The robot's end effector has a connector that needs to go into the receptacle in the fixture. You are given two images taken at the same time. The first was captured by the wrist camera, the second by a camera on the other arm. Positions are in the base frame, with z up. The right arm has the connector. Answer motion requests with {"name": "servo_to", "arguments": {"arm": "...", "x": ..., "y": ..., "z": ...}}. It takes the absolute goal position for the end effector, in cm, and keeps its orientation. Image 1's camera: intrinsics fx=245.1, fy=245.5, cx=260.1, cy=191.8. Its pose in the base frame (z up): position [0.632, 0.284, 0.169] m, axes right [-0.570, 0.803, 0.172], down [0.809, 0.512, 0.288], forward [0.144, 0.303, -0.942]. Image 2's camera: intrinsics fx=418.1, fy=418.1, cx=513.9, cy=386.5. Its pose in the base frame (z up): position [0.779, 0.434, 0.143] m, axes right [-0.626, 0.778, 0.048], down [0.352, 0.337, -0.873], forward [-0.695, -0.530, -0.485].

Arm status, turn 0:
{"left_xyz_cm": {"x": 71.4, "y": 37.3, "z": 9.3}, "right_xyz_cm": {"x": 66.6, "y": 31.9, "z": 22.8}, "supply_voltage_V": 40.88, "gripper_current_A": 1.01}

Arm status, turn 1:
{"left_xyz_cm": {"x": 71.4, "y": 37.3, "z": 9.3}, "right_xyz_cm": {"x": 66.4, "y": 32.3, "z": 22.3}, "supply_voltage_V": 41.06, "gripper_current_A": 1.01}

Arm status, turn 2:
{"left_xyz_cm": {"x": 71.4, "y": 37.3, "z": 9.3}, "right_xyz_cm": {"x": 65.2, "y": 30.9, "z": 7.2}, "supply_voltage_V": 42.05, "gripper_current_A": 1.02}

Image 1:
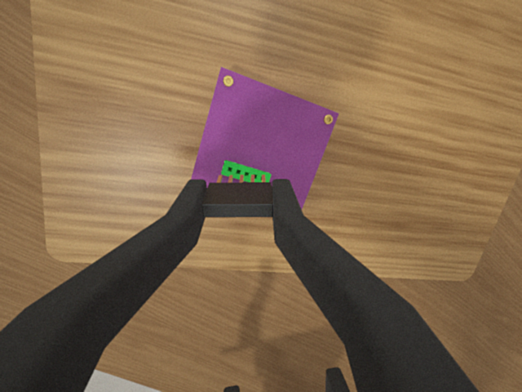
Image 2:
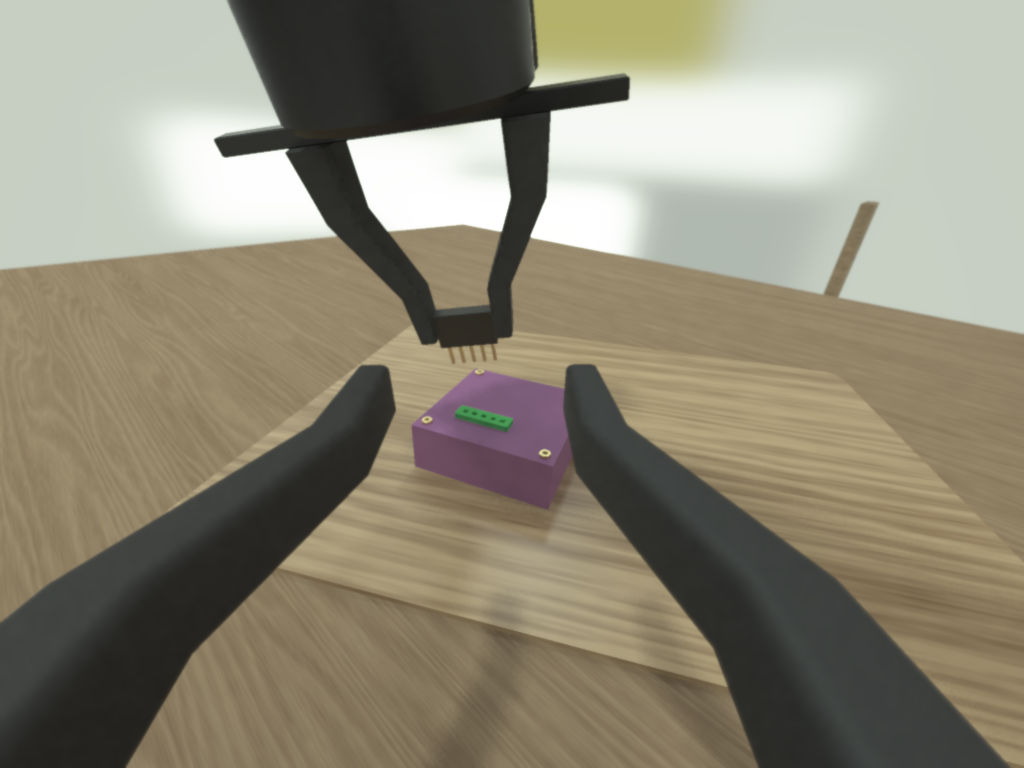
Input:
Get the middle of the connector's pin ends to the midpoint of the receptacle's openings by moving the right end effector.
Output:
{"name": "servo_to", "arguments": {"arm": "right", "x": 65.3, "y": 31.6, "z": 4.5}}
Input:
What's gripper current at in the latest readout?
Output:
1.02 A
